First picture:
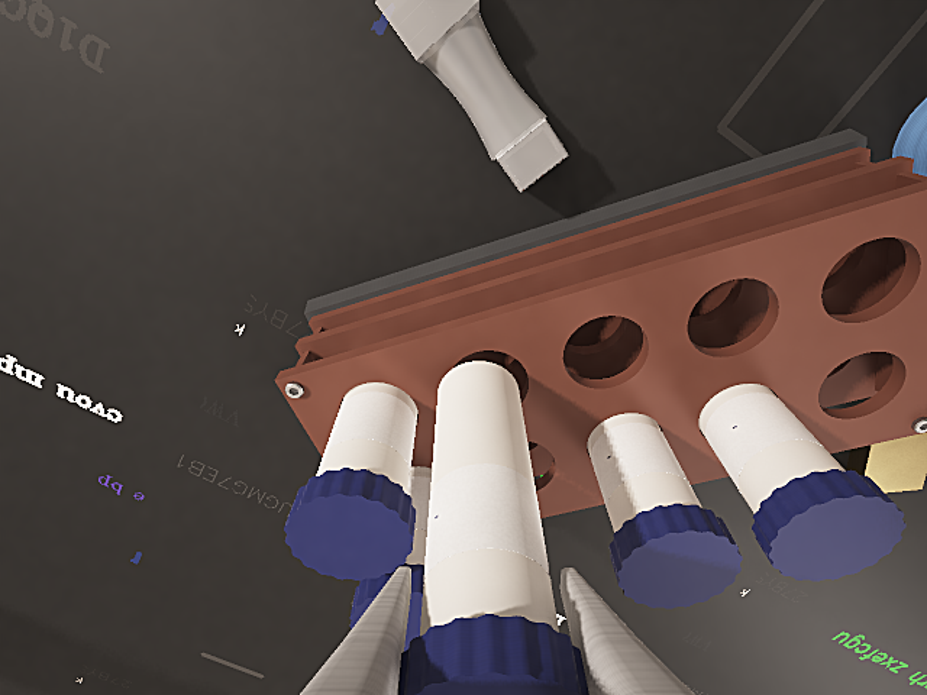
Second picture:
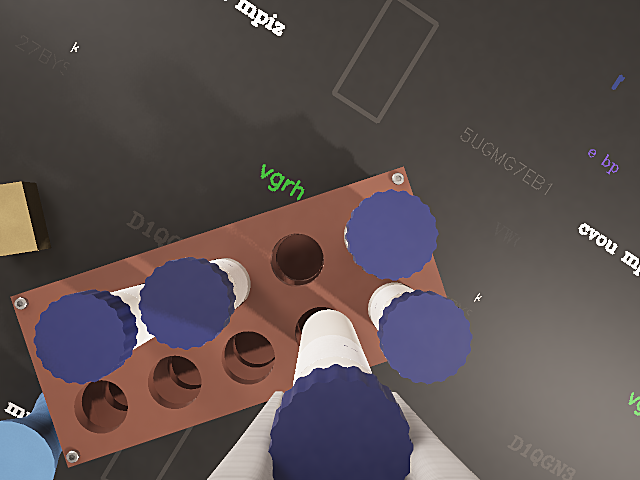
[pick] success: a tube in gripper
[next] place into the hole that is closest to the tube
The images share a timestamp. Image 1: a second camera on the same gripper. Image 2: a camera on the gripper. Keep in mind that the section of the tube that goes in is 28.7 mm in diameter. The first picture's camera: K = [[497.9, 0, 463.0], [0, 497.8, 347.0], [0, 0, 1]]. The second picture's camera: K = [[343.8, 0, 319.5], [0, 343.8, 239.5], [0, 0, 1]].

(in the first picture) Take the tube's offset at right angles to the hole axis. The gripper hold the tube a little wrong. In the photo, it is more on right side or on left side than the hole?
Left side
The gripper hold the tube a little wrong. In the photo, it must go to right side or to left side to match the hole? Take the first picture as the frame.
Right side
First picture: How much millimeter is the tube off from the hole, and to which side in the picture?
4 mm to the left
